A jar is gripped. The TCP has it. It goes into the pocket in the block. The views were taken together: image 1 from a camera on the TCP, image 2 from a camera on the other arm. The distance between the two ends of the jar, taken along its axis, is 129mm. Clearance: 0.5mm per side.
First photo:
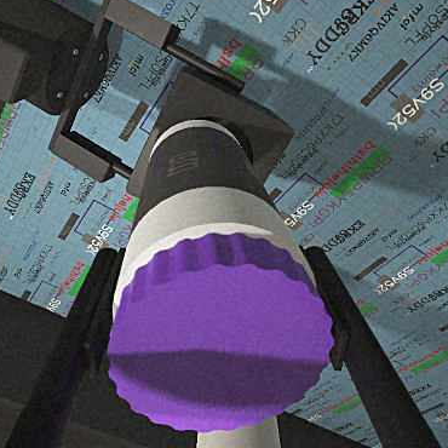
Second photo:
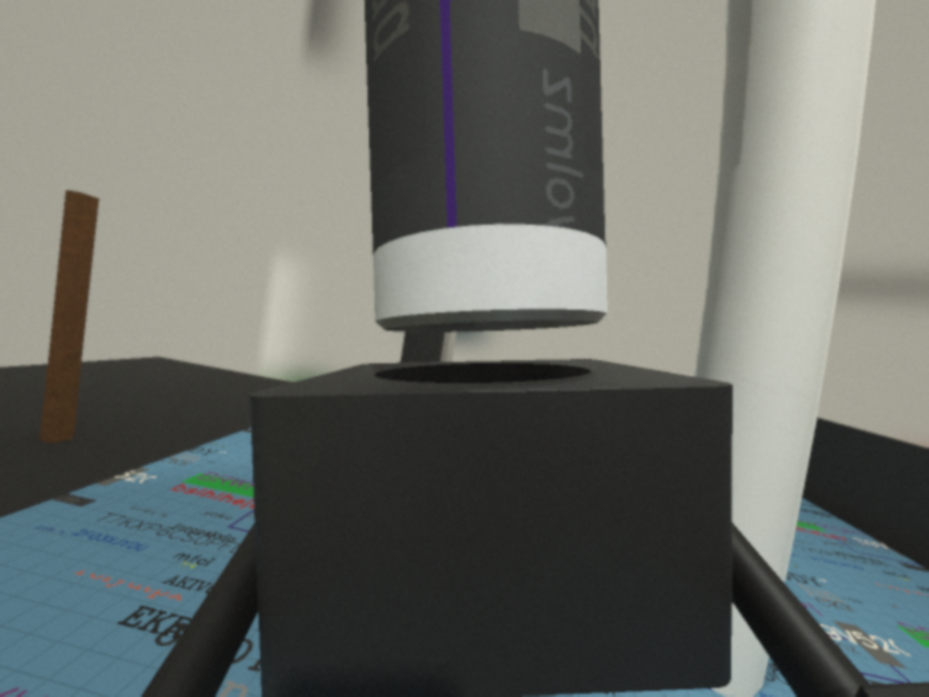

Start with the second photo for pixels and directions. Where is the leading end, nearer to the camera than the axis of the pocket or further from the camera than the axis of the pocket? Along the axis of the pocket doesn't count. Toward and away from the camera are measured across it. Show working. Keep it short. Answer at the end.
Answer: The second photo: leading end at (490,327), pocket at (481,370)
The first photo: leading end at (197,164), pocket at (208,160)
Let g be the gap along the axis, d the offset away from the second photo's camera, and s the offset to the right in the second photo
s ≈ 2.4 mm
In the second photo it looks 11.0 mm out along the axis: 1.0 g + 0.09 d = 11.0
In the first photo it looks -7.4 mm across the axis (right is positive): 0.78 d - 0.63 s = -7.4
Solving: g = 11.7 mm, d = -7.5 mm
So: nearer

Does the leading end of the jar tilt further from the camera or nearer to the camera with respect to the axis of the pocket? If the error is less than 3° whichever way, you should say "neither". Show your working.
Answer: Leading end at (490,327)
50 mm back along its center line: (484,133)
If it were straight, that would be at (486,130)
The difference has a component of 2.4 px further from the camera
At about 2.07 px/mm, that's 2.4 / 2.07 = 1.2 mm
Its tail end leans asin(1.2 / 50) = 1° that way, so its leading end points nearer to the camera
So: neither
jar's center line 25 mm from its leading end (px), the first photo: (199,181)
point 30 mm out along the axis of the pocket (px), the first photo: (211,178)
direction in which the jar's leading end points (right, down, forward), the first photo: [-0.10, -0.34, 0.94]
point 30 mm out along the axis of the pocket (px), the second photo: (479,262)
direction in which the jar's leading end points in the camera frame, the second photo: [0.03, 1.00, 0.01]
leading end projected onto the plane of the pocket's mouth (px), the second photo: (490,372)
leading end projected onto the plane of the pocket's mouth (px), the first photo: (197,158)
